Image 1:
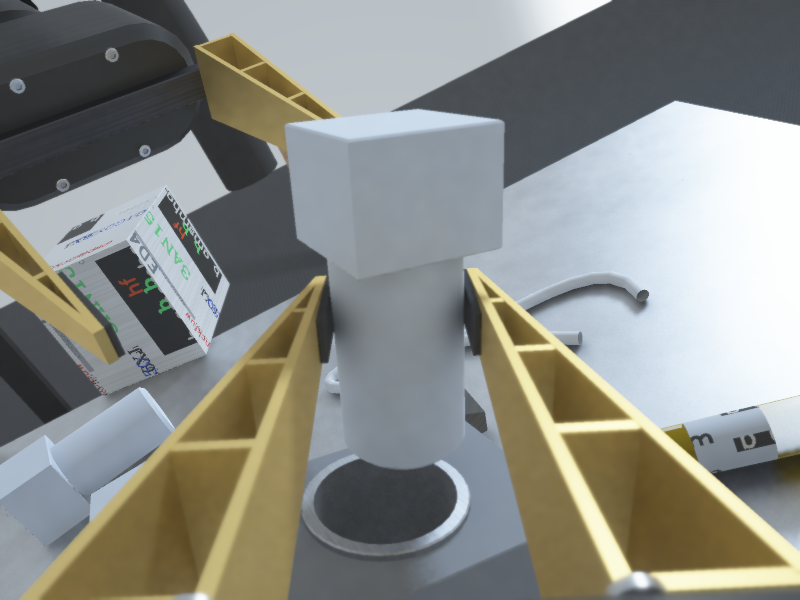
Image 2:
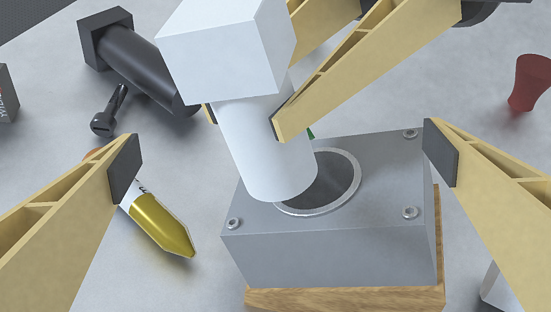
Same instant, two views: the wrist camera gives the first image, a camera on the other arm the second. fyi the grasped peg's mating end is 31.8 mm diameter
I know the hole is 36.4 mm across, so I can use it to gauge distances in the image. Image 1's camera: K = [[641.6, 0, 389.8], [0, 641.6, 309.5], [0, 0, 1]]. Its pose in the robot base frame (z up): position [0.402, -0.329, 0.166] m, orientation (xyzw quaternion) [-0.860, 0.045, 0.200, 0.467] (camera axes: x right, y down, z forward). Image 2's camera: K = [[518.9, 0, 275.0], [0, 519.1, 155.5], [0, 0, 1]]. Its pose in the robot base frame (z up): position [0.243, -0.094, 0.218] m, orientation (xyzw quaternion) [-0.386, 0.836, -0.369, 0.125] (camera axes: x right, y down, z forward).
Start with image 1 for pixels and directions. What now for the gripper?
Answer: Swing the grasped peg's back end 2 degrees farther from the camera, pivoting on its tip. Move the grasped peg 5.8 mm left and 11.6 mm closer to the camera. Then slide it straight in.
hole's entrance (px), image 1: [385, 494]
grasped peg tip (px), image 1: [404, 436]
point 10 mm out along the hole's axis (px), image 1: [383, 460]
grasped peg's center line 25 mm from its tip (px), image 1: [400, 352]
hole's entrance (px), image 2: [313, 178]
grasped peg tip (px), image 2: [282, 178]
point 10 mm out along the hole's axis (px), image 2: [307, 162]
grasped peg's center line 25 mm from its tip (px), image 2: [265, 133]
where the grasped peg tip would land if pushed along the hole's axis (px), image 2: [288, 193]
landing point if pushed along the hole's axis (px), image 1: [406, 466]
